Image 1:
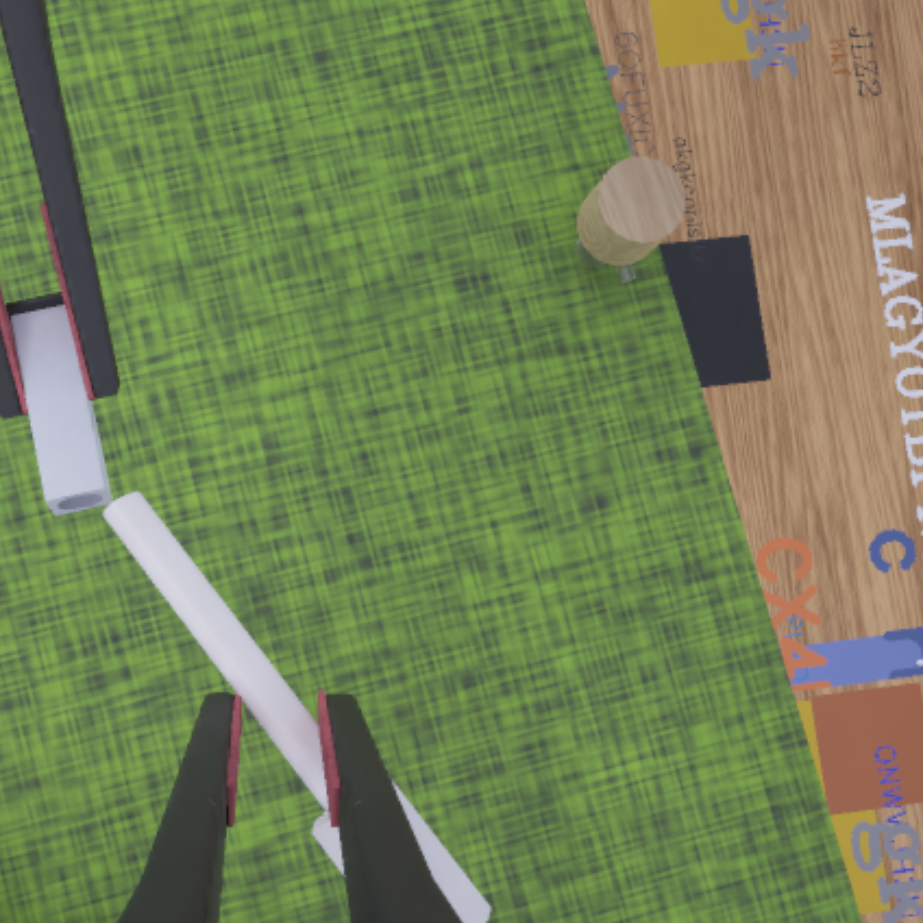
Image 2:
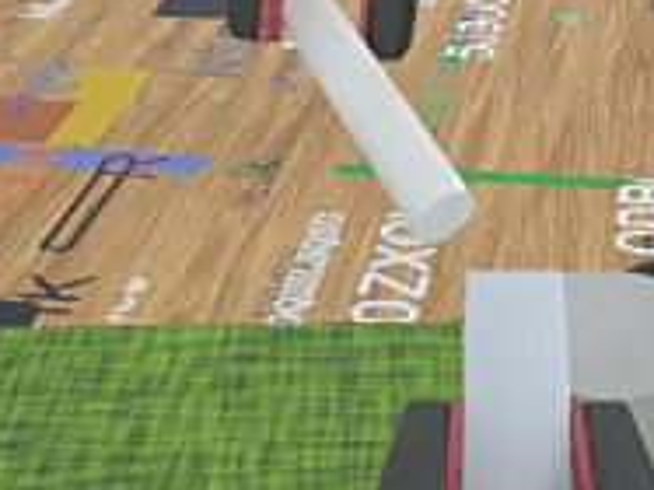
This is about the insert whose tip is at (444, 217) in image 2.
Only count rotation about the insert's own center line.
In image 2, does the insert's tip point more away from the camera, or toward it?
Toward
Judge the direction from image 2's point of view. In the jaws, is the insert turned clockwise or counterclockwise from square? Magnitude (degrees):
31° counterclockwise
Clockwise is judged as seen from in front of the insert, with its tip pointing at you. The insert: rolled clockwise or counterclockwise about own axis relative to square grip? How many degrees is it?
31° counterclockwise
